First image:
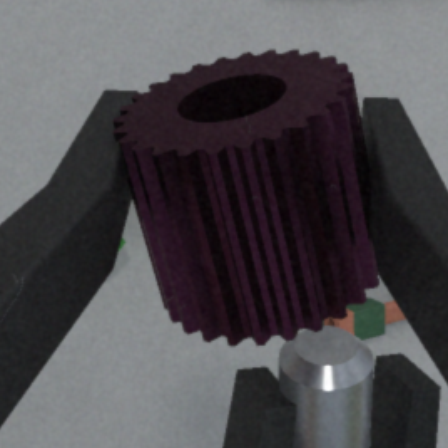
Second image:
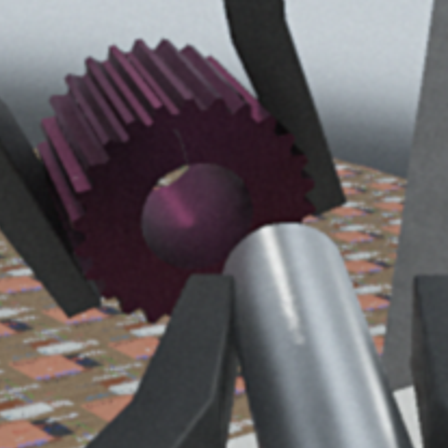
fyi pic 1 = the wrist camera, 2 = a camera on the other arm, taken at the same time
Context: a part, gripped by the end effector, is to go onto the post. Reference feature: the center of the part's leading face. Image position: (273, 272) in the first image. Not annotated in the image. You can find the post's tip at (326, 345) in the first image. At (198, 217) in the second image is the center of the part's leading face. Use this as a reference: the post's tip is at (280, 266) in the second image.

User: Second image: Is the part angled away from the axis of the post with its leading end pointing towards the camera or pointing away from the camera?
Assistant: towards
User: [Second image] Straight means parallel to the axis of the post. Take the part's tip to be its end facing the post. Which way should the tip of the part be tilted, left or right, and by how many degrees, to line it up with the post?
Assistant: Left, 11 degrees
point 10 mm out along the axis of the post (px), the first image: (327, 277)
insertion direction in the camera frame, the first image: [0.01, 0.92, 0.40]
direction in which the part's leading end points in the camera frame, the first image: [0.21, 0.90, 0.38]
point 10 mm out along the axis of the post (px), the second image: (266, 218)
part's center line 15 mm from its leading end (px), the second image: (164, 167)
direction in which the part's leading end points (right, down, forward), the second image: [0.35, 0.41, -0.84]
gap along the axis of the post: 12.2 mm
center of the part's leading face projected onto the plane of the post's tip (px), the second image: (210, 276)
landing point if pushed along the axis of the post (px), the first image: (273, 356)
